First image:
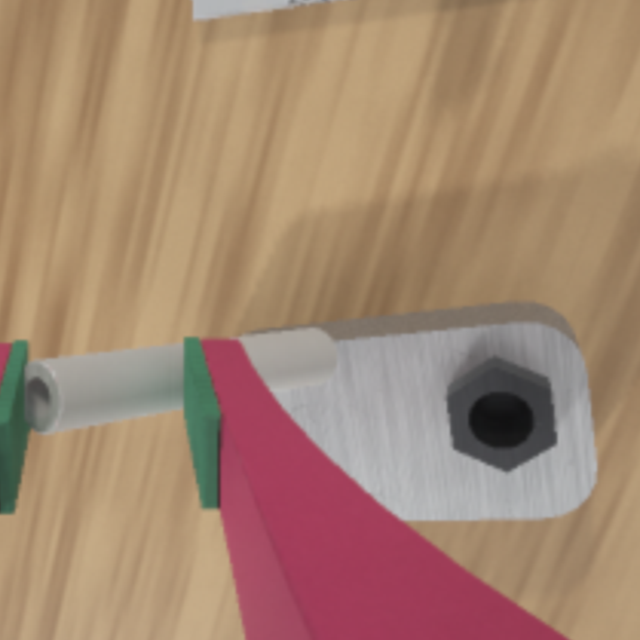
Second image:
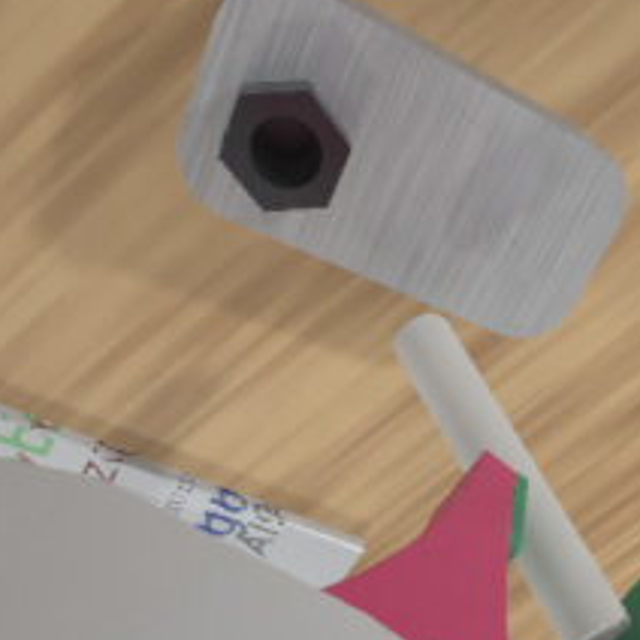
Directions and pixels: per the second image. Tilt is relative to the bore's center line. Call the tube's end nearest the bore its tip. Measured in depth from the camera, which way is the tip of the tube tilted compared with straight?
Toward the camera

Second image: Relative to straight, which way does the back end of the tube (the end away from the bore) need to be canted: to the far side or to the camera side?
Camera side

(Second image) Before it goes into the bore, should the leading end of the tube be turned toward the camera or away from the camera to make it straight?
away

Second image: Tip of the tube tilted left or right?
Left

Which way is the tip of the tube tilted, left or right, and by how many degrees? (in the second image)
Left, 15 degrees

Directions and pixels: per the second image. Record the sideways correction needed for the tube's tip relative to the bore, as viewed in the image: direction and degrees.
Right, 15°

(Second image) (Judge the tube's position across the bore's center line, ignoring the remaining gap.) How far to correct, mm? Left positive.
17 mm

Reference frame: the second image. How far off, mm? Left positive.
-17 mm

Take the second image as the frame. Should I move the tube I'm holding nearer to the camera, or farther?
I should move it nearer.
